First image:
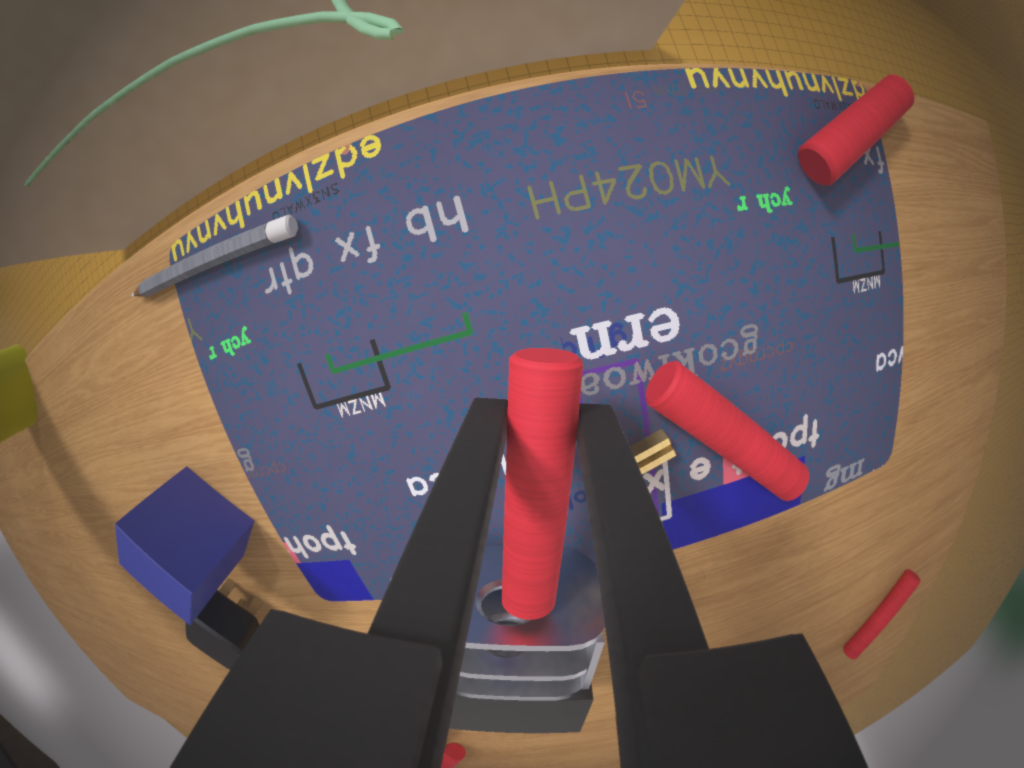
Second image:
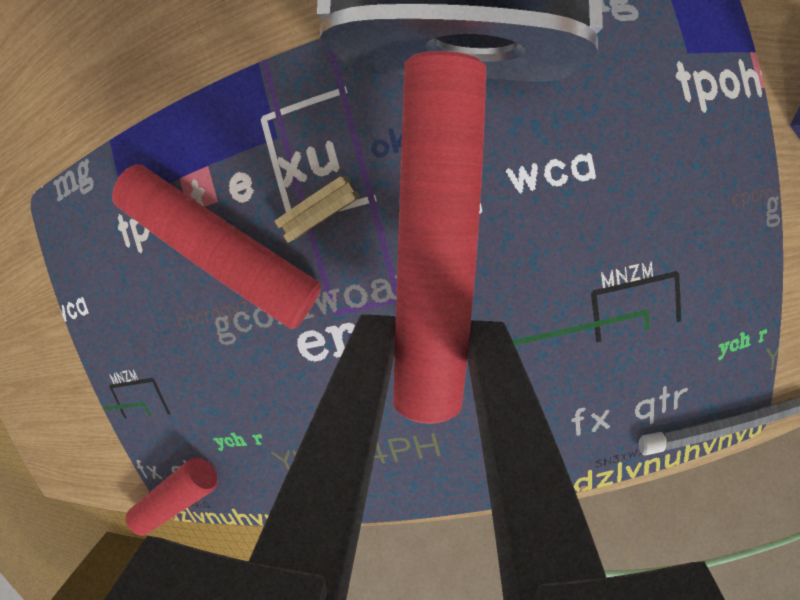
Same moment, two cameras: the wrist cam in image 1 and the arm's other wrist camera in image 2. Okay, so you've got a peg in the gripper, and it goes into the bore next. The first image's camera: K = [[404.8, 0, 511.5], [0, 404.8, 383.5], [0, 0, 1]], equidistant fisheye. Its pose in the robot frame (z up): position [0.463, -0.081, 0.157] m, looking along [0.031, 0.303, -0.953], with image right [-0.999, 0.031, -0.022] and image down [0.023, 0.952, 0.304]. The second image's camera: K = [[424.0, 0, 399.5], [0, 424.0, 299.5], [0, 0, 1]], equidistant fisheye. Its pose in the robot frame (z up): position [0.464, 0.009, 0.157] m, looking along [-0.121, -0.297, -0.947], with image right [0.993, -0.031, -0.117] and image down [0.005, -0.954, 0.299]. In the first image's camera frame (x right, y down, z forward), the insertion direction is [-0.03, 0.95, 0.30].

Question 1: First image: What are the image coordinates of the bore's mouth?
[508, 601]
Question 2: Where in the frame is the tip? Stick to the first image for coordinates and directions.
[528, 602]
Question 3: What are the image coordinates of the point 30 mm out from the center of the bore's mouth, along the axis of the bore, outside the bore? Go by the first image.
[510, 544]
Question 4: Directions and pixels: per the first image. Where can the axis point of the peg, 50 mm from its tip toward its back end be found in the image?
[537, 493]
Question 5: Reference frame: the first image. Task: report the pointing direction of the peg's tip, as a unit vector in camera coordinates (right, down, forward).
[-0.03, 0.95, 0.30]
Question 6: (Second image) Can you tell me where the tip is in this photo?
[445, 60]
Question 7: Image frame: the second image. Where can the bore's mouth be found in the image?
[475, 49]
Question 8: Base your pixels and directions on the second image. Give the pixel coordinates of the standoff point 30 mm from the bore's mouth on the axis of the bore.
[471, 163]
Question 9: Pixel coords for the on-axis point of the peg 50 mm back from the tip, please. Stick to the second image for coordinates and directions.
[436, 259]
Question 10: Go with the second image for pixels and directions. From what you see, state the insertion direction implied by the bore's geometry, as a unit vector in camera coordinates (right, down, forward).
[0.03, -0.95, -0.30]
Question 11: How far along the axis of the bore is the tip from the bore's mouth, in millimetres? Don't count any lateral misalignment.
4.6 mm
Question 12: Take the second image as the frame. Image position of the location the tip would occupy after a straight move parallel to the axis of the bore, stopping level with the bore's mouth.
[445, 42]
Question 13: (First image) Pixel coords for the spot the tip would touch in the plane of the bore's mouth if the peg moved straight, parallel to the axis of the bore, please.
[527, 609]
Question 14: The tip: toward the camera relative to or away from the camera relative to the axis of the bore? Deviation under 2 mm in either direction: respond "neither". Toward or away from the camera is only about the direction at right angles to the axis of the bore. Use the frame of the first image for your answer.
toward
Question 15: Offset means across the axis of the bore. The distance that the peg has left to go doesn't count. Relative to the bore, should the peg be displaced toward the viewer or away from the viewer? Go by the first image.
Away from the viewer
